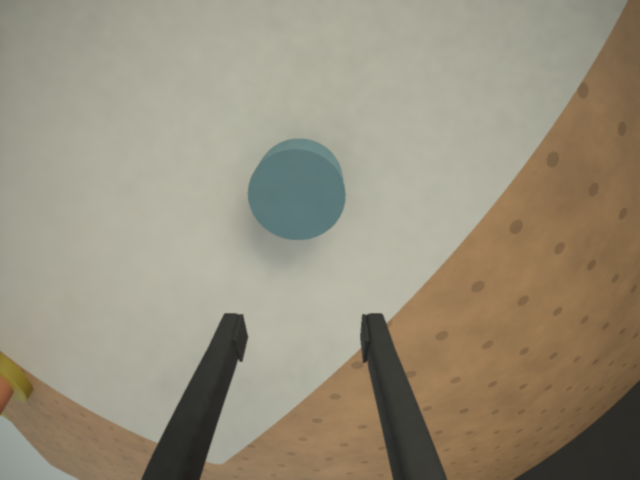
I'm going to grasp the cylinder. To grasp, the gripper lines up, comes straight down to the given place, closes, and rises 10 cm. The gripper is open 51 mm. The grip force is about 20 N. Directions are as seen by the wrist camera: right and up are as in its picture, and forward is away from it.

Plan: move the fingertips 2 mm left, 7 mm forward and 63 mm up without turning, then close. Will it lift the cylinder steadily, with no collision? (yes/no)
yes
